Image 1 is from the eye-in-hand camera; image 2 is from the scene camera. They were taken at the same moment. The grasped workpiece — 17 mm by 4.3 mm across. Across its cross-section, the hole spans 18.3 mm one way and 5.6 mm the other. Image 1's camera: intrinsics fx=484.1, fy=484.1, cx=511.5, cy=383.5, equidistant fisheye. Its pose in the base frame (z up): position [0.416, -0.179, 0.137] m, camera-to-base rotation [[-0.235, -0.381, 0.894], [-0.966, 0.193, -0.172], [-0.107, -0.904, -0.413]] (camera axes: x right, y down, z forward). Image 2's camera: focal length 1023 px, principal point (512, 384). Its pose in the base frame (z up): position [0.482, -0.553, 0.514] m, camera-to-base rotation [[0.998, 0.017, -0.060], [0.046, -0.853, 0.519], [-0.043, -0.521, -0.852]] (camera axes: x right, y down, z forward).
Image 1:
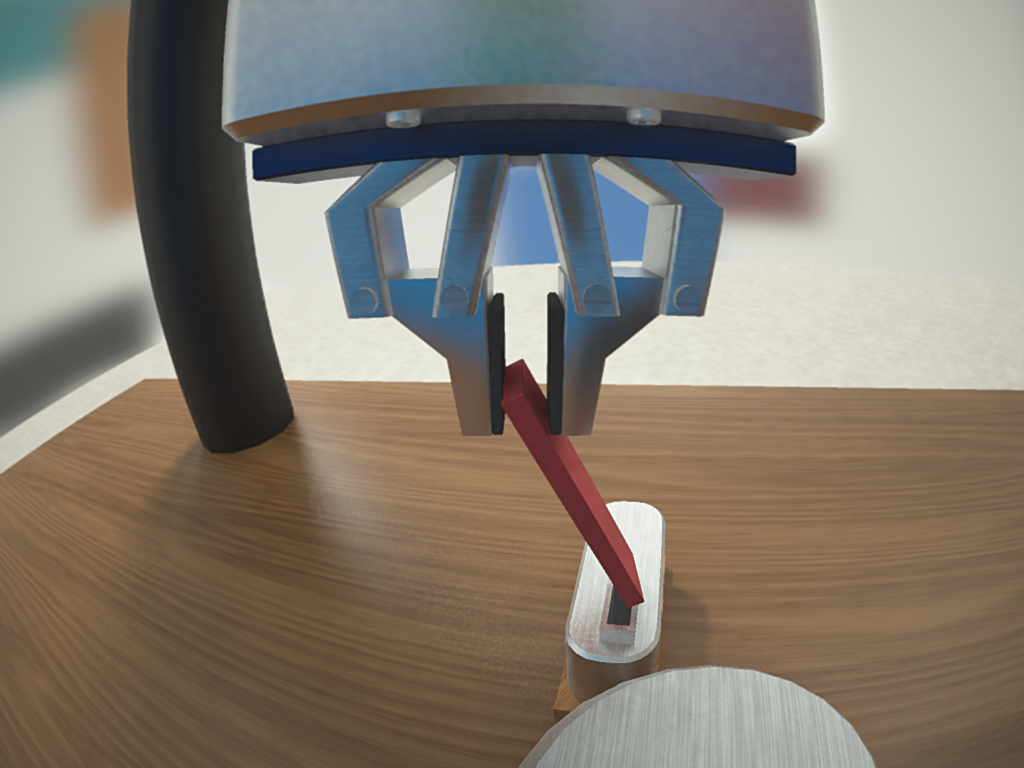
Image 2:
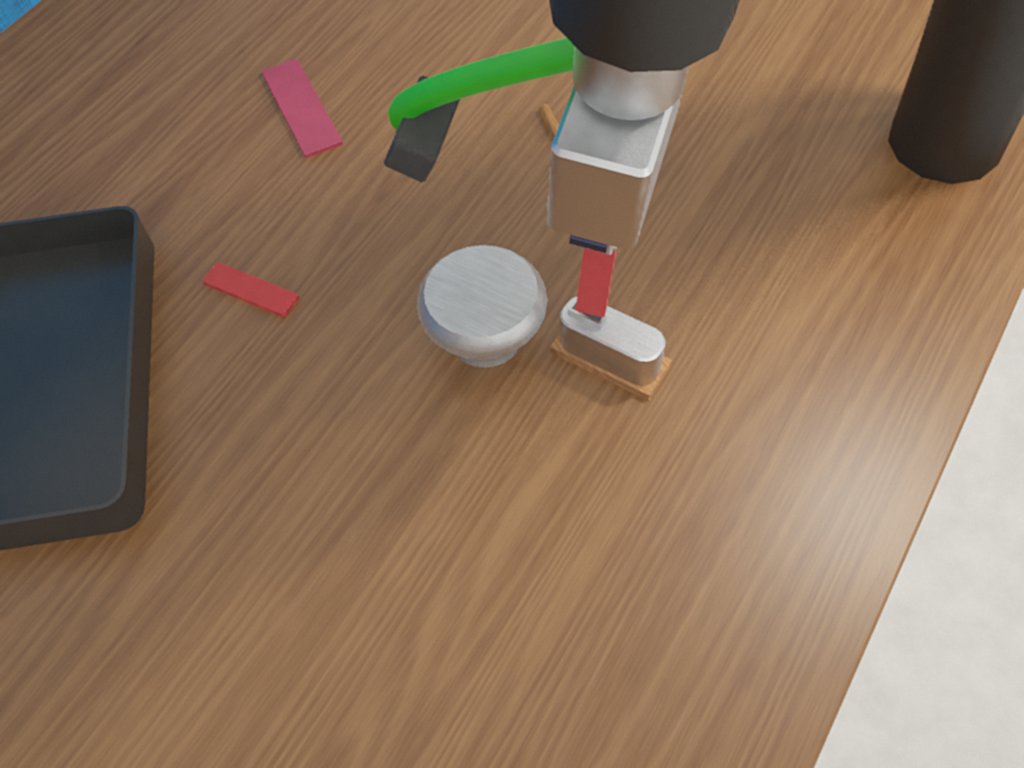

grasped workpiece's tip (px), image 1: (631, 580)
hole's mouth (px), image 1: (622, 596)
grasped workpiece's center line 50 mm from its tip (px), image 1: (542, 429)
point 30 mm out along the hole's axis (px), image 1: (626, 507)
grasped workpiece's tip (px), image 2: (590, 312)
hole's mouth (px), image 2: (587, 311)
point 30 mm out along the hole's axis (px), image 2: (588, 279)
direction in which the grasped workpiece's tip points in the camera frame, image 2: [-0.08, 0.79, 0.60]
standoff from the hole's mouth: 3 mm
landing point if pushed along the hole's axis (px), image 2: (590, 315)
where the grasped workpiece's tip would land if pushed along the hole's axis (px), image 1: (630, 589)

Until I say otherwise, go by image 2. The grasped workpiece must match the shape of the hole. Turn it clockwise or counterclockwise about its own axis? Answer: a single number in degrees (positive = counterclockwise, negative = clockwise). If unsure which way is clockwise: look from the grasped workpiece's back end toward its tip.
-14

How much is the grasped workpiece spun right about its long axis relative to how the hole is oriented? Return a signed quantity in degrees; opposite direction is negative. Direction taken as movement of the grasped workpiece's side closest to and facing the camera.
14

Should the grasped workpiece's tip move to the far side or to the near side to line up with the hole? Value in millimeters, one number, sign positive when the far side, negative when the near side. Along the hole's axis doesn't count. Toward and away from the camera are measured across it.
3

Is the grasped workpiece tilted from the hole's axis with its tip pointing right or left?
left

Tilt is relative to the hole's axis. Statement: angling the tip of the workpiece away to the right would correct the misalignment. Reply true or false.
true

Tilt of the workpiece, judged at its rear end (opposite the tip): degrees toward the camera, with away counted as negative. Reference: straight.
-22°

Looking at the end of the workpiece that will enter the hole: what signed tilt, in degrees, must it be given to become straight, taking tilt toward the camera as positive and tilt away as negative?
-22°

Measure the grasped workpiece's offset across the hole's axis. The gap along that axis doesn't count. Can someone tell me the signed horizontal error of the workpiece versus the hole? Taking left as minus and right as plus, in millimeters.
+2 mm

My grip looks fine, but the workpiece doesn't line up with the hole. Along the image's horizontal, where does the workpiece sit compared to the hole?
To the right of it.

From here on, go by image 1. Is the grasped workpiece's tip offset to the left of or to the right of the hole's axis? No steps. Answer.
right

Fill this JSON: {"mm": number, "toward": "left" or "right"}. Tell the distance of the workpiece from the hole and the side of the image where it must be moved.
{"mm": 2, "toward": "left"}
